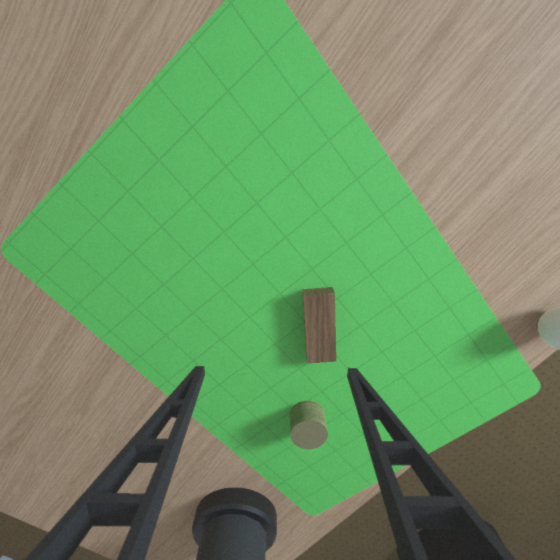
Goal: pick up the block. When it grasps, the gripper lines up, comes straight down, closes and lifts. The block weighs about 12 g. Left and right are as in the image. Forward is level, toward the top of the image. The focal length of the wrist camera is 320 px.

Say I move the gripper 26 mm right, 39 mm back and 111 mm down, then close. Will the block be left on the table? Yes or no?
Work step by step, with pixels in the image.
Open fingertips: (269, 327) and (348, 328)
Their height above the table: 7 mm
Way in: clear.
The fingers overlap it by 5 mm from their tips.
Width at the pads: 24 mm
Once gripped, the pads press on it head-on.
Weight: about 12 g
Center of mass: (319, 326), 2 mm horizontally from the middle of where it's gripped
The pads can hold that.
Answer: No
